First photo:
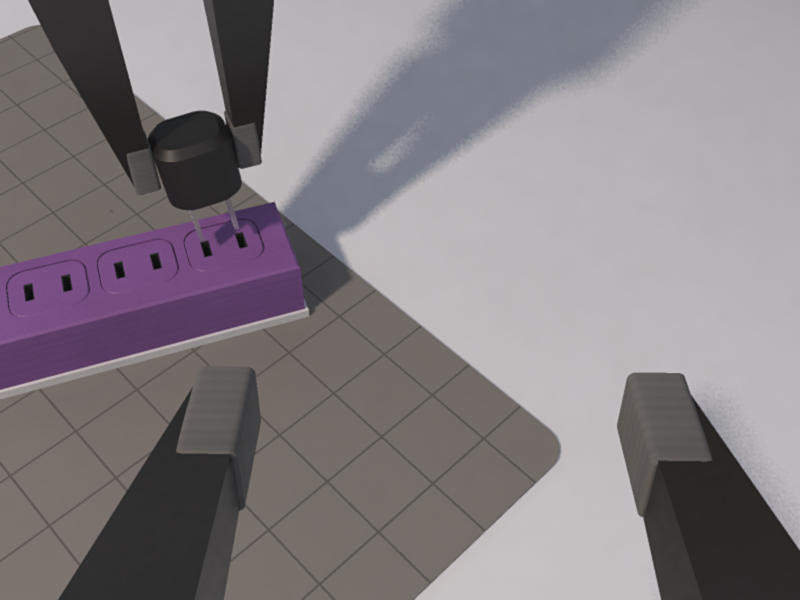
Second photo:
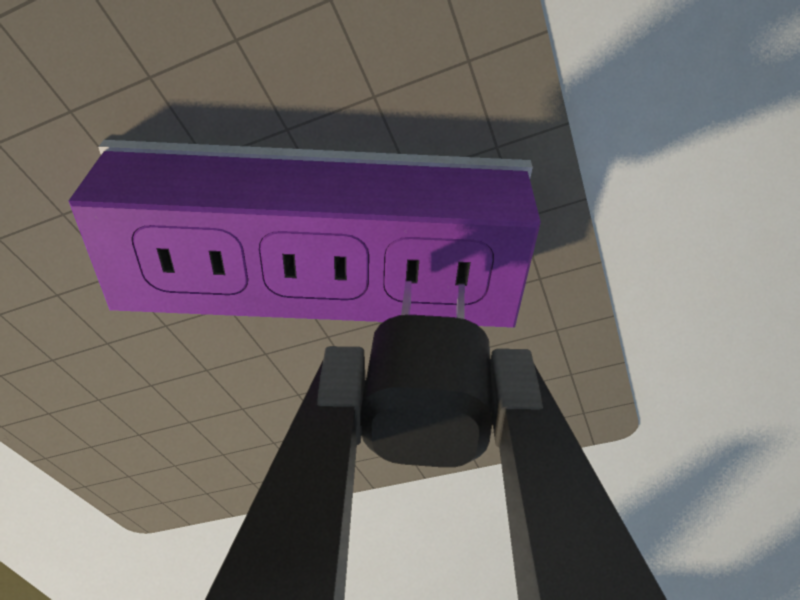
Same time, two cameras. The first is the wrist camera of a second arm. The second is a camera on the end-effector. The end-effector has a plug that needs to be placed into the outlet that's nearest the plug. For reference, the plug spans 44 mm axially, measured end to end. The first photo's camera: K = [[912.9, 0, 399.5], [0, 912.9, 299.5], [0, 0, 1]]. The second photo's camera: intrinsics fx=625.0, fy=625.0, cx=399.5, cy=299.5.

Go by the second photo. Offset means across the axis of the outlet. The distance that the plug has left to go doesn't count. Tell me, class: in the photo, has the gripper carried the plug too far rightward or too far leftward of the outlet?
It has carried it too far leftward.
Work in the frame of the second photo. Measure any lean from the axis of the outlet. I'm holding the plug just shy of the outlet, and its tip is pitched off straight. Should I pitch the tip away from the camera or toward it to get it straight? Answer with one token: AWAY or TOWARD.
TOWARD
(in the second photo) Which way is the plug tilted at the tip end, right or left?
Right
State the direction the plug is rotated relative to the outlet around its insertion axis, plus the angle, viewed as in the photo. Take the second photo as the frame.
counterclockwise, 2°
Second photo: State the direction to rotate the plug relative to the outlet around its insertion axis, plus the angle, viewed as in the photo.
clockwise, 2°
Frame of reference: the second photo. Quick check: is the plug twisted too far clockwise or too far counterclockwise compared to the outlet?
counterclockwise
